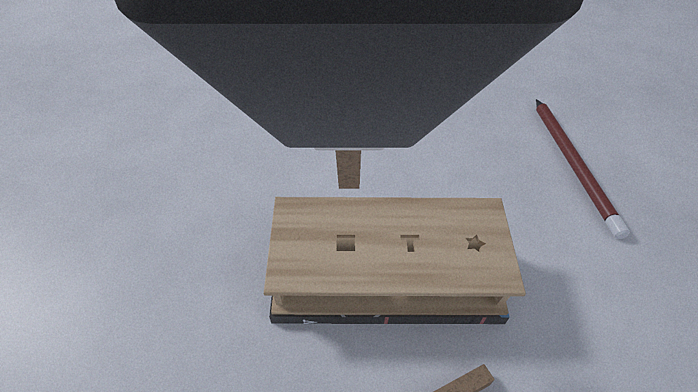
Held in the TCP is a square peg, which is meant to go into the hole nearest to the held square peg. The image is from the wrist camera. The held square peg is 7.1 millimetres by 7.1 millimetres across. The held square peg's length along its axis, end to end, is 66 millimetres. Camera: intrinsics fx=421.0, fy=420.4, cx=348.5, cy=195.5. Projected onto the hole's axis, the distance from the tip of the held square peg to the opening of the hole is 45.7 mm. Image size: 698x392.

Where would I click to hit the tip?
[349, 179]

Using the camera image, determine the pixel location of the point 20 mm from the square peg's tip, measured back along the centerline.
[348, 155]

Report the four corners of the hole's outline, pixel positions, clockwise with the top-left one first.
[336, 234], [355, 234], [355, 251], [336, 251]

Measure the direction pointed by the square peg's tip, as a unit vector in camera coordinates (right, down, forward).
[0.01, 0.33, 0.94]

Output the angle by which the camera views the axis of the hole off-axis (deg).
29°

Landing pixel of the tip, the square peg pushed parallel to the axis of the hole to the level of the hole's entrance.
[347, 243]

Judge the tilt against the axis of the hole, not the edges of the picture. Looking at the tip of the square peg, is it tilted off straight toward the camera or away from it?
Away

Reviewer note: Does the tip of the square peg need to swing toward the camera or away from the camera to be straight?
The tip needs to swing 16° toward the camera.
